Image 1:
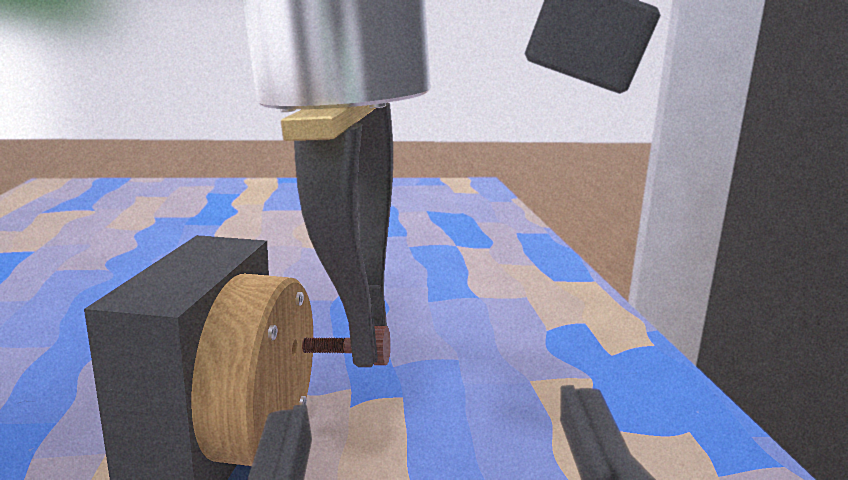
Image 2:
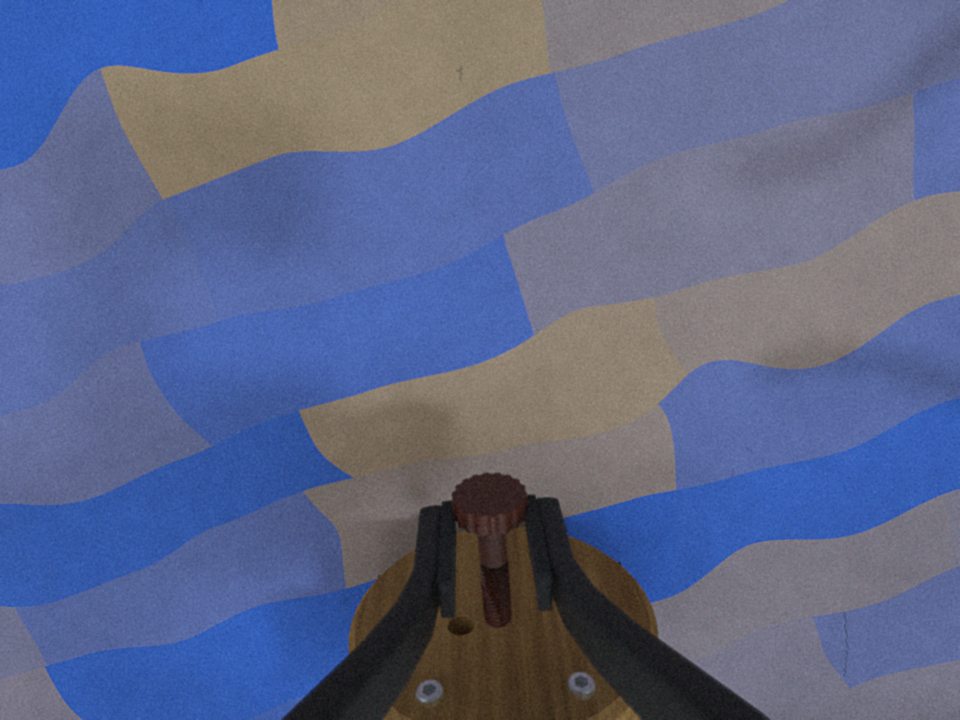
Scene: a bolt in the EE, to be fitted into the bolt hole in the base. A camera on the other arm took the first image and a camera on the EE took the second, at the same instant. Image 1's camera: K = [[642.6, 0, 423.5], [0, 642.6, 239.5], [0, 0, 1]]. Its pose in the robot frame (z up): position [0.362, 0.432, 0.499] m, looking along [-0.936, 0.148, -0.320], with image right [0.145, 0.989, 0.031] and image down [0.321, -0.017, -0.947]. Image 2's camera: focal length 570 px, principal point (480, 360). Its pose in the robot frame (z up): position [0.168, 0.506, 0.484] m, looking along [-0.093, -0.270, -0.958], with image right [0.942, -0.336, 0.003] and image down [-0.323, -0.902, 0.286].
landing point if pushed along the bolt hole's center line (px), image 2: (499, 644)

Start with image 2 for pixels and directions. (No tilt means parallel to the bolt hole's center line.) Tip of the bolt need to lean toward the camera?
Yes

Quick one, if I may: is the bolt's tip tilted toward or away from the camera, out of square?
Away
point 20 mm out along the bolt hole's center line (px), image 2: (454, 548)
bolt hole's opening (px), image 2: (461, 624)
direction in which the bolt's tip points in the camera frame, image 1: [-0.99, 0.02, 0.14]
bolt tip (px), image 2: (498, 617)
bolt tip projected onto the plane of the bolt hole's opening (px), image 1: (286, 343)
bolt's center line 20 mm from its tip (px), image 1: (356, 345)

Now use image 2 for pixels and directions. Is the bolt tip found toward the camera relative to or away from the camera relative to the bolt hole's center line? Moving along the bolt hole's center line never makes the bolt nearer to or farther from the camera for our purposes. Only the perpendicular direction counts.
toward

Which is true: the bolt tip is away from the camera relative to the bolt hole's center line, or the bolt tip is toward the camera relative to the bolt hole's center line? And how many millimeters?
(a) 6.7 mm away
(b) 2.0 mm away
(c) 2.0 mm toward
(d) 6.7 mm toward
d
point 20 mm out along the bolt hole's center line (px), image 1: (344, 352)
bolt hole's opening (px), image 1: (294, 347)
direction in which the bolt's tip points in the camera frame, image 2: [0.07, 0.93, 0.37]
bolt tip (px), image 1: (304, 345)
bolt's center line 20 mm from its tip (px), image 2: (492, 541)

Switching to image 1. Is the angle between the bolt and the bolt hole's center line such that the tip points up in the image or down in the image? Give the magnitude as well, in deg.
4.9° down

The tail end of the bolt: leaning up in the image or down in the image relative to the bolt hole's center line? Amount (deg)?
4.9° up

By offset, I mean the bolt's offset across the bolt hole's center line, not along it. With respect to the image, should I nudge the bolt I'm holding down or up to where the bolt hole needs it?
down

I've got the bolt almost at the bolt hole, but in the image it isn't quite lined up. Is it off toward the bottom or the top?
top
